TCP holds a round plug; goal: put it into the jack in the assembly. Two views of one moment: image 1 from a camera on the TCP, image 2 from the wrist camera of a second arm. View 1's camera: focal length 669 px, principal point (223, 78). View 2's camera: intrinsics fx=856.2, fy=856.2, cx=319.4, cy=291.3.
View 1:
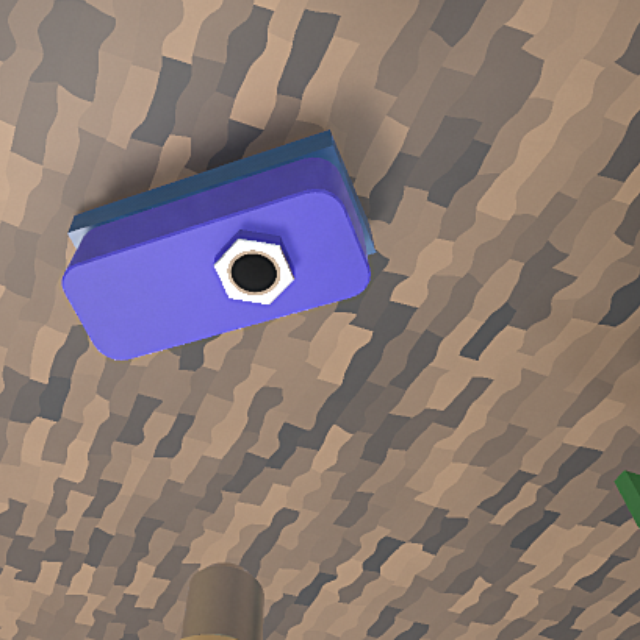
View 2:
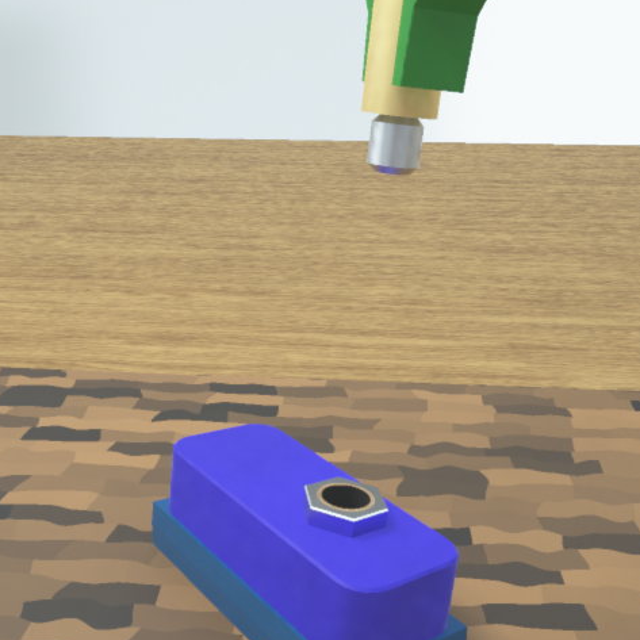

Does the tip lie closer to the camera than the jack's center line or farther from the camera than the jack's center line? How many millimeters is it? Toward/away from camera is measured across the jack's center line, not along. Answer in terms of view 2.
0.2 mm farther
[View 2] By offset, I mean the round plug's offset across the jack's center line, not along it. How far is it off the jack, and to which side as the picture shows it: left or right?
0.8 mm to the right
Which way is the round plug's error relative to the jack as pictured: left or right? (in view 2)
Right
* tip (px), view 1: (227, 581)
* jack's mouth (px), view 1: (253, 273)
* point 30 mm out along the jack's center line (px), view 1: (247, 344)
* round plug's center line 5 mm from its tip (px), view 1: (224, 612)
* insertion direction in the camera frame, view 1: [0.09, -0.33, 0.94]
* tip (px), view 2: (391, 172)
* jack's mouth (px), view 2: (345, 496)
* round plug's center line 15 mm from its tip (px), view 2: (399, 111)
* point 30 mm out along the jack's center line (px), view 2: (359, 394)
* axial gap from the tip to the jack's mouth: 88.8 mm
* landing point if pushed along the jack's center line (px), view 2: (348, 496)
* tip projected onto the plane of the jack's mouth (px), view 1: (254, 270)
